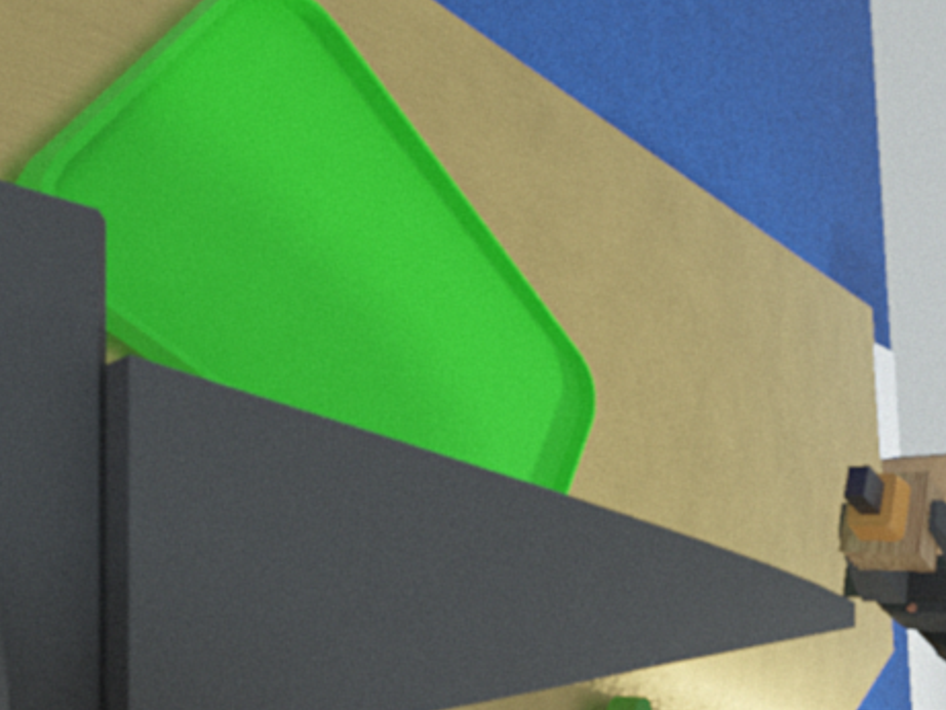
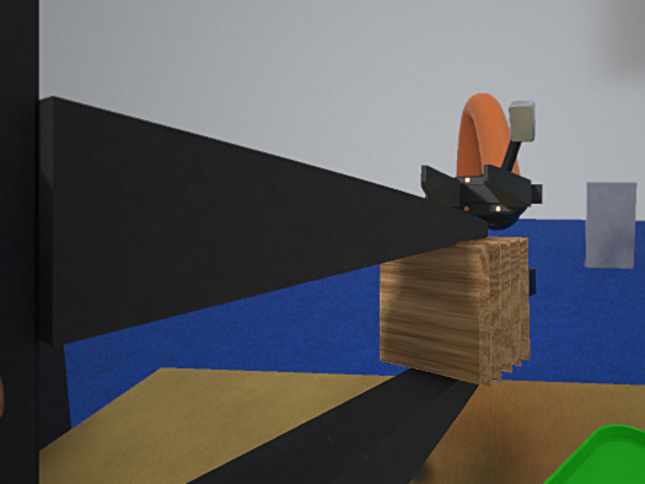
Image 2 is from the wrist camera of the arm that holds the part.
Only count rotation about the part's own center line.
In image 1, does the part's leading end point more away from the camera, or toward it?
Toward
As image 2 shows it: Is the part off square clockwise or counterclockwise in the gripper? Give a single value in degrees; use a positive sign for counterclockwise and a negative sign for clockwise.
+3
